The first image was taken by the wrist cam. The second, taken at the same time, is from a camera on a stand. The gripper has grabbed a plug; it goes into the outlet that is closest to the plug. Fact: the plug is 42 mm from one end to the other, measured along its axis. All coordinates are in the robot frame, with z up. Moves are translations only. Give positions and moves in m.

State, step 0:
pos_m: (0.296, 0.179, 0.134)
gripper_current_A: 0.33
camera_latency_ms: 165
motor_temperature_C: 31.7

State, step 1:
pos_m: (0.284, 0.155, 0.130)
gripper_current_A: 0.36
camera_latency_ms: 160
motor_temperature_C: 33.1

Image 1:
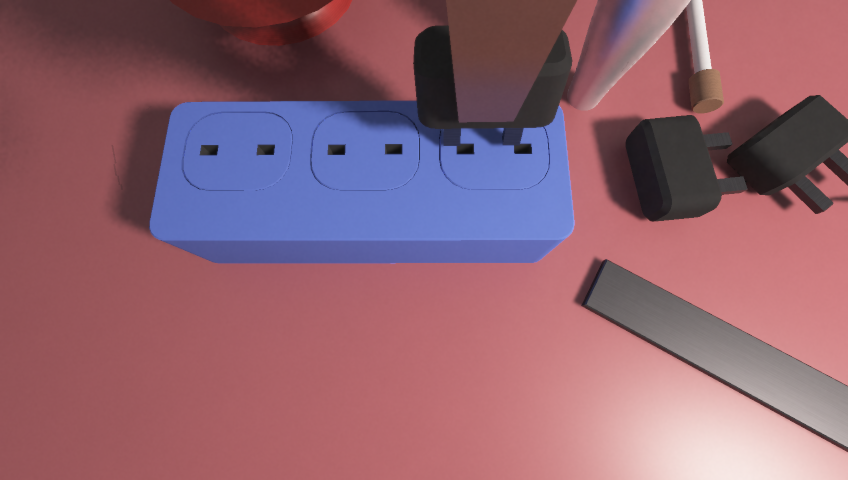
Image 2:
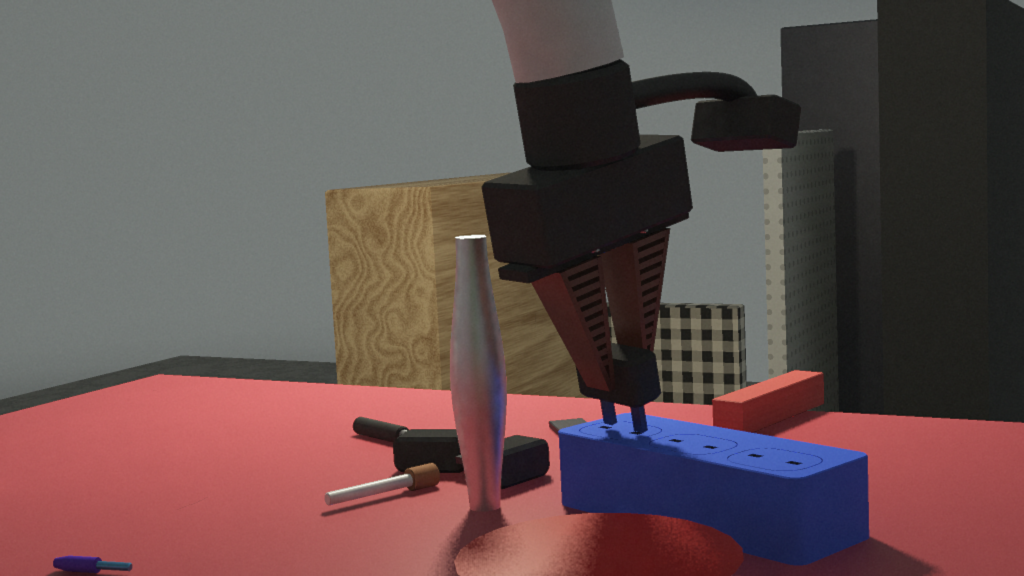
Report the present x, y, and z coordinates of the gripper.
(0.284, 0.155, 0.130)

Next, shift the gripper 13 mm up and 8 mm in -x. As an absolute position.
(0.276, 0.155, 0.143)

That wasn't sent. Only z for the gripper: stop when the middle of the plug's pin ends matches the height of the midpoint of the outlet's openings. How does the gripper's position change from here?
(0.000, 0.000, -0.002)
